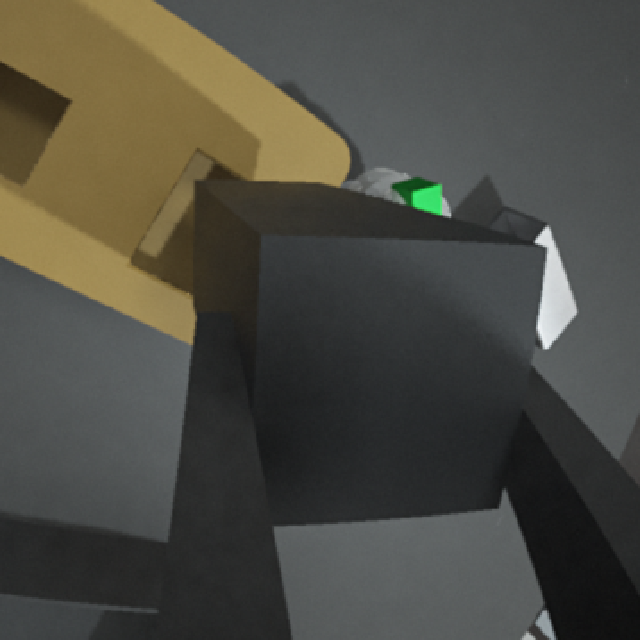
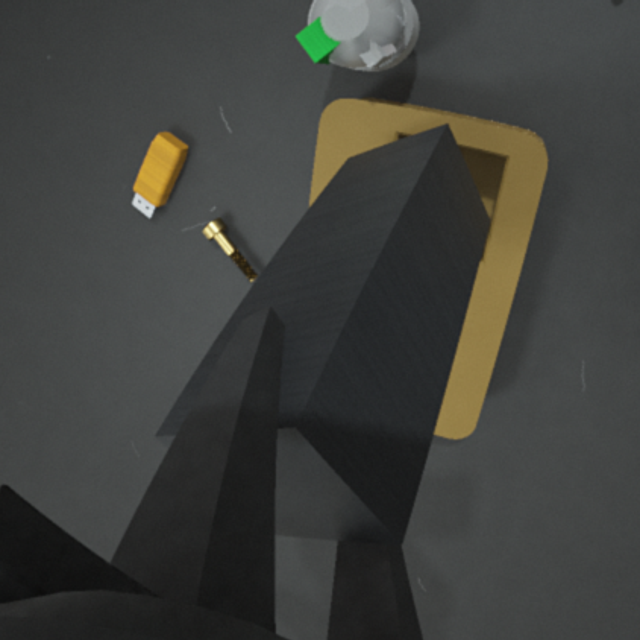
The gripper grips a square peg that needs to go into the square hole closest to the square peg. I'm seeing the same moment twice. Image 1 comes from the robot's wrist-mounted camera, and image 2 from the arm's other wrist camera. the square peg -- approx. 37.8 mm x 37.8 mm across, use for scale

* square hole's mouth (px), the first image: [214, 237]
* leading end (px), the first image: [256, 243]
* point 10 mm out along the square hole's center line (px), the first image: [227, 247]
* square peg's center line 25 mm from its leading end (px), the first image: [271, 257]
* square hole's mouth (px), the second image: [440, 198]
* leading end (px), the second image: [419, 188]
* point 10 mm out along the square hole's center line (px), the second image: [435, 203]
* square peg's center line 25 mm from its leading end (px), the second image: [400, 226]
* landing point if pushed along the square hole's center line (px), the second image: [428, 181]
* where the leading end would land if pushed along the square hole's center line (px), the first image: [236, 229]

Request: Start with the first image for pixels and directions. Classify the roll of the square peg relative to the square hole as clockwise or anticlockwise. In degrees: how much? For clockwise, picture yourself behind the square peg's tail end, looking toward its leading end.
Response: 31° anticlockwise

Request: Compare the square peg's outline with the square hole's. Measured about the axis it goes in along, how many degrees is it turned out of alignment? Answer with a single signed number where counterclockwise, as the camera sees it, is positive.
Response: +31 degrees

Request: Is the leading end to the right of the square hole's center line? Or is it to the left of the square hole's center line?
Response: right

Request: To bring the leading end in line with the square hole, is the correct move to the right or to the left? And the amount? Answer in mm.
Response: 7.3 mm left

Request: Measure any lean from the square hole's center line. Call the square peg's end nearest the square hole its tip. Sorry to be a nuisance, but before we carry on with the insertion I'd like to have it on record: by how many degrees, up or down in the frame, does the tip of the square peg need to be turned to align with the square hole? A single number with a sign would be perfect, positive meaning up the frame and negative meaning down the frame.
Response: +9°

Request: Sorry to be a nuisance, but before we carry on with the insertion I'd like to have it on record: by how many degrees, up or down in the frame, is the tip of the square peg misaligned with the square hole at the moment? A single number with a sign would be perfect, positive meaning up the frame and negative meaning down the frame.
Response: -9°

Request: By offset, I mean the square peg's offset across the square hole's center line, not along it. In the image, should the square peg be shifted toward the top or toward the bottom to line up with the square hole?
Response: Toward the bottom
